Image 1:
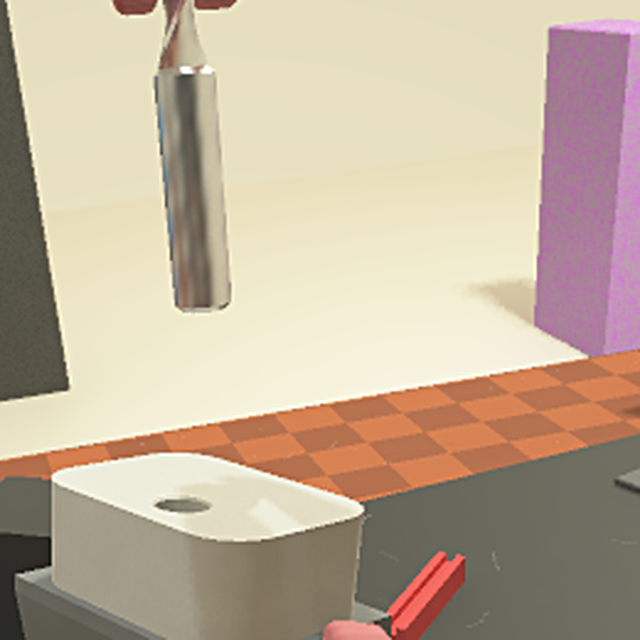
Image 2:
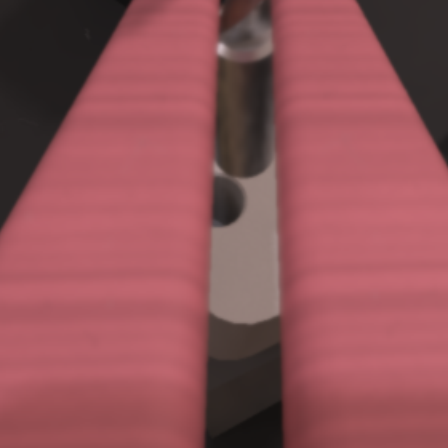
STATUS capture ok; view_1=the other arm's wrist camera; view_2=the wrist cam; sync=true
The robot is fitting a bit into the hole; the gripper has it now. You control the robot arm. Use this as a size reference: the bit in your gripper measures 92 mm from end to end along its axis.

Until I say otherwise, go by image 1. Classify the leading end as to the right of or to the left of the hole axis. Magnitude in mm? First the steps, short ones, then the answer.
Leading end at [203, 308], hole at [182, 504]
Gap along the axis ≈ 41.3 mm
Pushed straight in, it lands at [194, 517]
Its miss has a component of 12.8 px to the right
Scale that way ≈ 4.78 px/mm
Offset = 12.8 / 4.78 = 2.7 mm
=> 2.7 mm right
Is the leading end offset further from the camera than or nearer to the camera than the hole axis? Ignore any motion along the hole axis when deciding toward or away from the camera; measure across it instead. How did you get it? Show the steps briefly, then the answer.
Image 1: leading end at [203, 308], hole at [182, 504]
Image 2: leading end at [244, 152], hole at [217, 200]
Let g be the gap along the axis, d the offset away from image 1's camera, and s the offset to the right in image 1
s ≈ 2.7 mm
In image 1 it looks 37.2 mm out along the axis: 0.96 g + 0.27 d = 37.2
In image 2 it looks 9.2 mm out along the axis: 0.43 g + 0.9 d - 0.05 s = 9.2
Solving: g = 41.4 mm, d = -9.4 mm
=> Nearer
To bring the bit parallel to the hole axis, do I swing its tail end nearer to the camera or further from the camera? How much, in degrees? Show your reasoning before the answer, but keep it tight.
If it were straight, the bit would be seen about 83° from end-on
It's seen about 80° from end-on
Its tail end leans 83 - 80 = 3° nearer to the camera, so its leading end points further from the camera
=> 3° further
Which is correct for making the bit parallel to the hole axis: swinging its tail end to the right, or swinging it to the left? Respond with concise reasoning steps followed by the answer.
Leading end at [203, 308]
30 mm back along its center line: [189, 137]
If it were straight, that would be at [211, 136]
The difference has a component of 21.9 px to the left
At about 5.55 px/mm, that's 21.9 / 5.55 = 3.9 mm
Its tail end leans asin(3.9 / 30) = 7° that way, so its leading end points to the right
=> Right
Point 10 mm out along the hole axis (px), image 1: [183, 457]
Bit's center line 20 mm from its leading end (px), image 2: [244, 97]
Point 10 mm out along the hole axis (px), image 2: [223, 179]
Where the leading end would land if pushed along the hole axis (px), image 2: [215, 242]
